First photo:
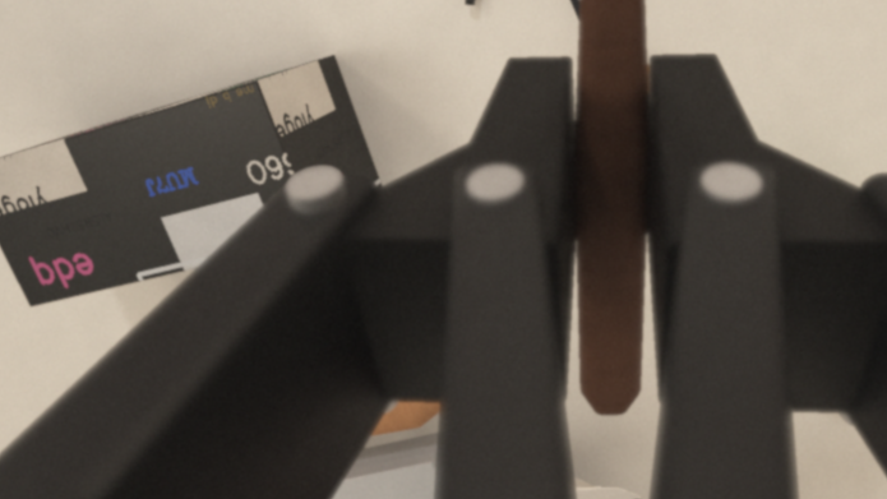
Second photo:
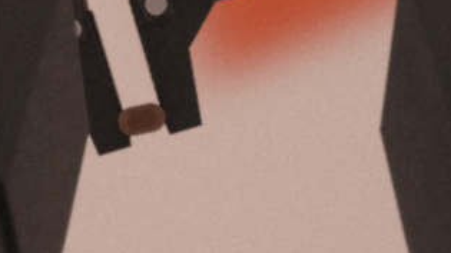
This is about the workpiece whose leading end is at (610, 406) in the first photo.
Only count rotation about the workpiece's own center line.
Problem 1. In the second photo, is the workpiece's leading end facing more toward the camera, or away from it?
toward
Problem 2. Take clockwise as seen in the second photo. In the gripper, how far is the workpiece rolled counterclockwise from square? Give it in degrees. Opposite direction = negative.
-5
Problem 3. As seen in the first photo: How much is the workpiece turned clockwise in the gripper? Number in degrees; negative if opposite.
-5
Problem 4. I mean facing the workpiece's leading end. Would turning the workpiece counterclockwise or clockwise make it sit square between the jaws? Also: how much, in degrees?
counterclockwise, 5 deg
